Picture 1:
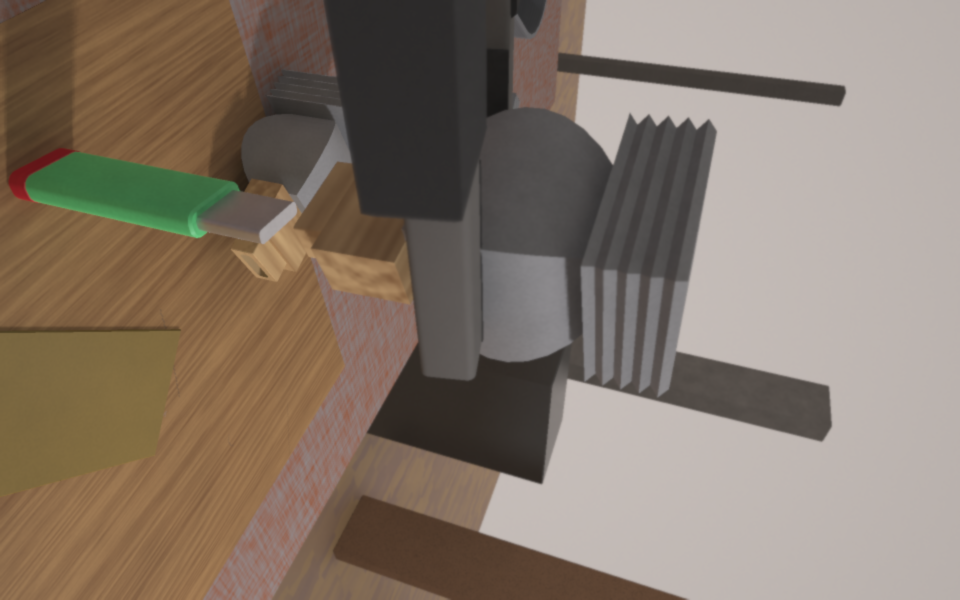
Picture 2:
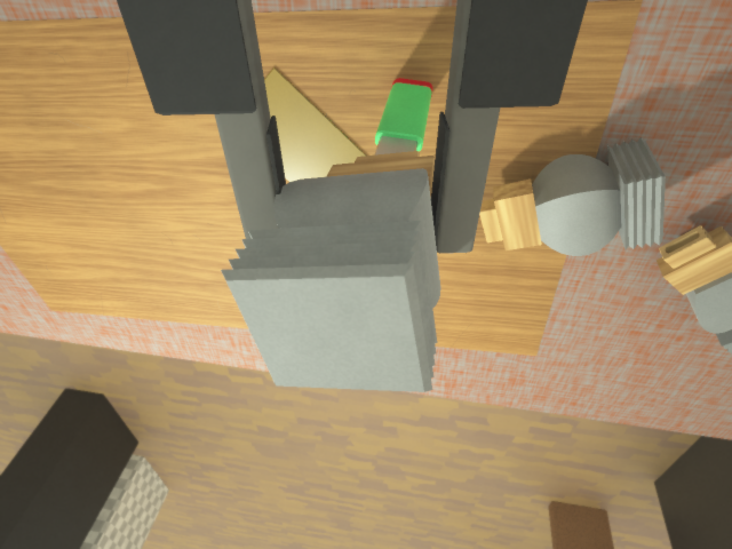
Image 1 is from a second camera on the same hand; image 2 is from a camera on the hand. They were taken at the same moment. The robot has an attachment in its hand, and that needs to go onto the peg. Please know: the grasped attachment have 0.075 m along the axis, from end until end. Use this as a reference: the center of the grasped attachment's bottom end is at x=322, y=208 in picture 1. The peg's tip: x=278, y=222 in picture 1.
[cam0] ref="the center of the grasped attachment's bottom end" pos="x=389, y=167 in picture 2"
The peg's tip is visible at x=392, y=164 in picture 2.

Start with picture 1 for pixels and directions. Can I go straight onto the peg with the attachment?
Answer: No. Swing the attachment's back end 2° toward the bottom of the picture and 3° to the far side, pivoting on its leading end. Turn it 15° clockwise, as seen from its back end. Shift the attachment 4.8 mm toward the bottom of the picture and 3.8 mm to the far side. Then push it straight on.
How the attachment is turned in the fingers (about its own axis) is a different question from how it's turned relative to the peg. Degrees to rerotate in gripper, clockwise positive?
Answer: +10°
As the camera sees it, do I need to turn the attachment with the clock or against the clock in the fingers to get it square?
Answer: with
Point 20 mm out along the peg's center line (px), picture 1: x=359, y=239
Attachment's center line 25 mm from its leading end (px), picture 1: x=431, y=224
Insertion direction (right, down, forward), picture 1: [-0.94, -0.21, 0.25]
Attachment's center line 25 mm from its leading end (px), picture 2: x=375, y=207
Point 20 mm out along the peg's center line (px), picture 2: x=384, y=196
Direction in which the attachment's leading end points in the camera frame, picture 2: [0.19, -0.63, 0.76]
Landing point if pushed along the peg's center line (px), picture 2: x=394, y=148
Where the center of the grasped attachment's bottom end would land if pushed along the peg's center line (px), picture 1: x=272, y=198
